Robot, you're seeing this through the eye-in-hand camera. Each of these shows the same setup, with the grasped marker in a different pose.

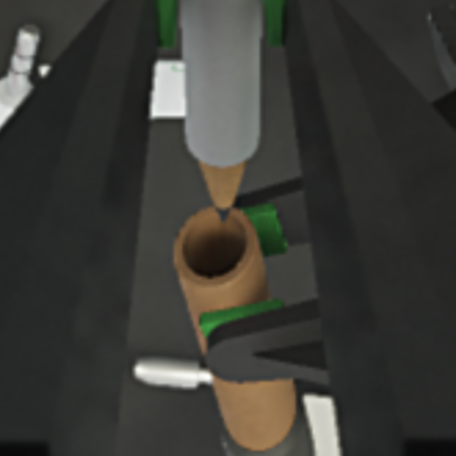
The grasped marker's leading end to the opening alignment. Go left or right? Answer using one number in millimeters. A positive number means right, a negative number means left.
-3
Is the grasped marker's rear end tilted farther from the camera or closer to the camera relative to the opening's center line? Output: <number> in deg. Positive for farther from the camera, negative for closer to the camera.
-3
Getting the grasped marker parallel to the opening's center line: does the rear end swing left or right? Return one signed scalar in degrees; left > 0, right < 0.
+10
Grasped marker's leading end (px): [223, 218]
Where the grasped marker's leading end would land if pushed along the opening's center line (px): [236, 268]

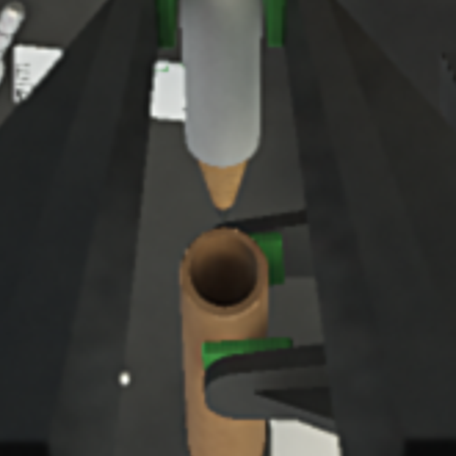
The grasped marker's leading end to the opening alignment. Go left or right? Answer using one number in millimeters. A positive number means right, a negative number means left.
0
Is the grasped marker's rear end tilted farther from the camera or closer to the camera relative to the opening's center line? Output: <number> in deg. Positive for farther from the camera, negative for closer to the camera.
0
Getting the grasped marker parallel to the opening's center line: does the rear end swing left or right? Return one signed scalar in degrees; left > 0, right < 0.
0
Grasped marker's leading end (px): [223, 218]
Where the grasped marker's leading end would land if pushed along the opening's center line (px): [224, 269]

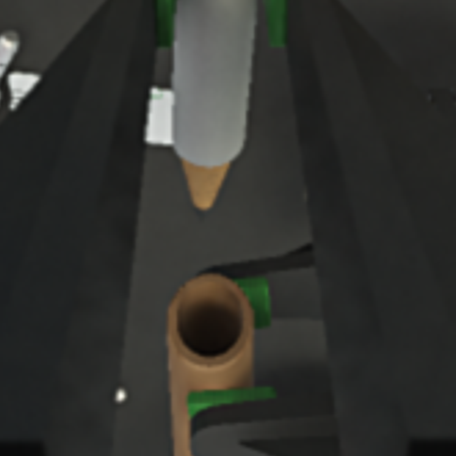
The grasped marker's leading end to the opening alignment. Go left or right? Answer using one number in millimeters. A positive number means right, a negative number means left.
+1
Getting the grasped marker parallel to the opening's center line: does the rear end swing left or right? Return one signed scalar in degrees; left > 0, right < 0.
+4
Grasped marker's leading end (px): [201, 218]
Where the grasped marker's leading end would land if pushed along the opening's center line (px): [204, 310]

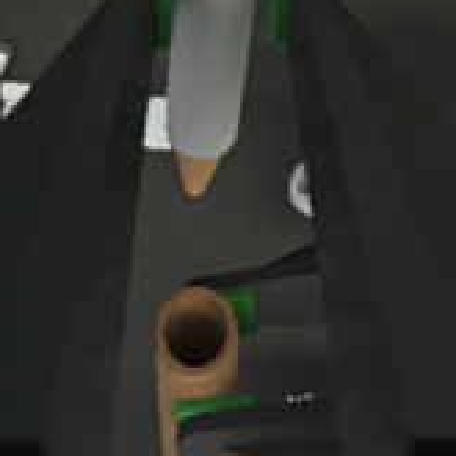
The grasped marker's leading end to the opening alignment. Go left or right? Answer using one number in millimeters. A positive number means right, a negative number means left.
0
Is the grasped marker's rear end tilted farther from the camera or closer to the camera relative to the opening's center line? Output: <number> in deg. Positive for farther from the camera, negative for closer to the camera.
-2
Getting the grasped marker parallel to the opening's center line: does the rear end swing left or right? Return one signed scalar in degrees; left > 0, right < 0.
+6
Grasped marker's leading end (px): [192, 204]
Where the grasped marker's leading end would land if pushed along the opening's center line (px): [196, 319]

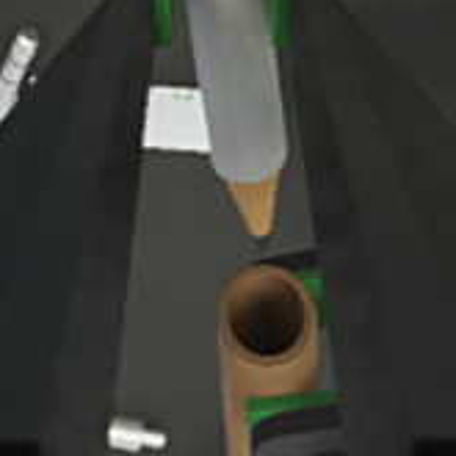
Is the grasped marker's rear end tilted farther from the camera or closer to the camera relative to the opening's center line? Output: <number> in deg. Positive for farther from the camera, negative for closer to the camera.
+4
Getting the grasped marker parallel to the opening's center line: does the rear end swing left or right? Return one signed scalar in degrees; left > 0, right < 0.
-4
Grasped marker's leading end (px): [262, 250]
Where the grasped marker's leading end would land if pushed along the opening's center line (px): [264, 287]

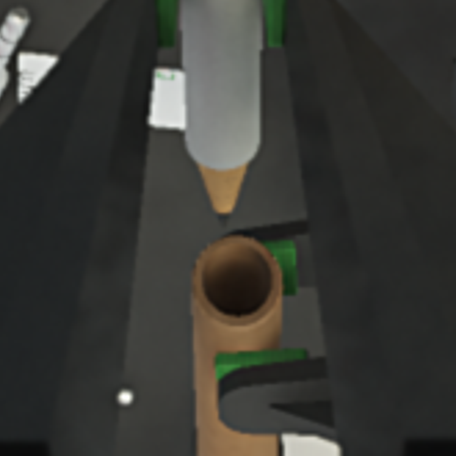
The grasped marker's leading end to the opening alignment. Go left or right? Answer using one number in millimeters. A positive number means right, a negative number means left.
+2
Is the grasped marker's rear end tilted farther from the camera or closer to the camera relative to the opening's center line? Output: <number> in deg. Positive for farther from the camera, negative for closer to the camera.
0
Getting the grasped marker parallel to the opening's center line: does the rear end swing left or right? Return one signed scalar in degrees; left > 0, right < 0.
0
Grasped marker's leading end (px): [223, 224]
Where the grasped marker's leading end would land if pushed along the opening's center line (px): [224, 271]
